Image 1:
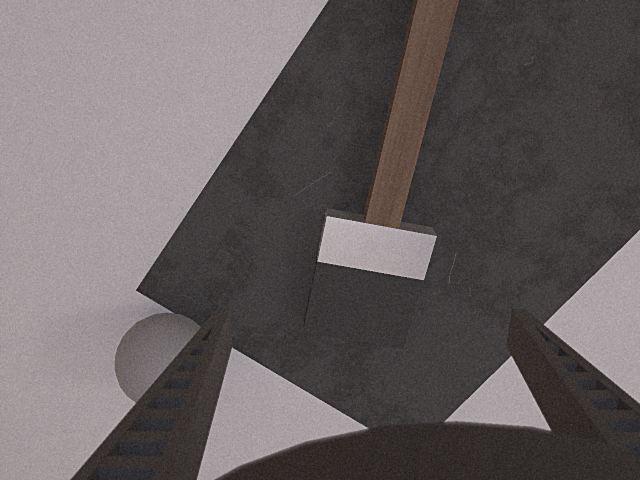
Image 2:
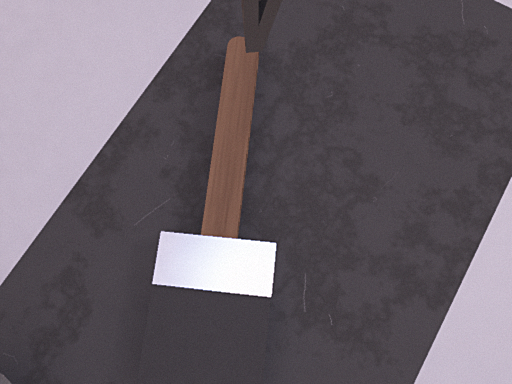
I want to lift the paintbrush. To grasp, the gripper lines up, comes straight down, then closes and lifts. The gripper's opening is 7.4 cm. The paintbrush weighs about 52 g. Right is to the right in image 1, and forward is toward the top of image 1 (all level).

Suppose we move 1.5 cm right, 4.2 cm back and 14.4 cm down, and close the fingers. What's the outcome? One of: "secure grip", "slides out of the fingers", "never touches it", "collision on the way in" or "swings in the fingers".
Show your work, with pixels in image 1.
Open fingertips: [306, 254] and [441, 254]
Their height above the table: 0.4 cm
Way in: clear.
The fingers overlap it by 0.9 cm from their tips.
Width at the pads: 6.0 cm
Once gripped, the pads press on it about 10° from head-on.
Weight: about 52 g
Center of mass: [380, 223], 2.2 cm horizontally from the middle of where it's gripped
The pads can hold that.
Answer: secure grip
